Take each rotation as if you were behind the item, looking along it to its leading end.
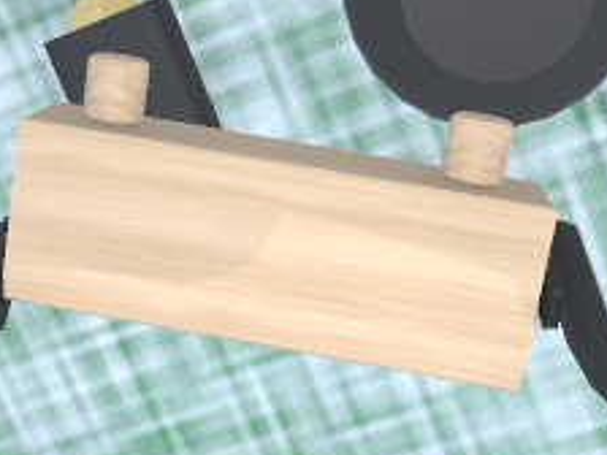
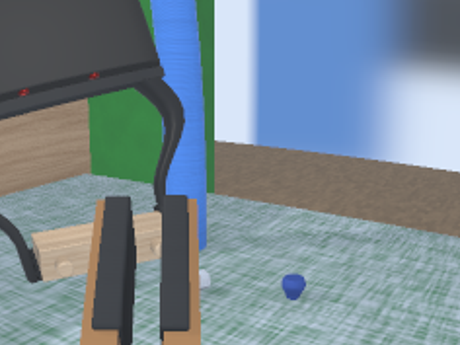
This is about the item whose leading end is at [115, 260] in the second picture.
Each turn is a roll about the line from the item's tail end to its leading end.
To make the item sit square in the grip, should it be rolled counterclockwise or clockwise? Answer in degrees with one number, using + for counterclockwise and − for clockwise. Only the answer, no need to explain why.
-5
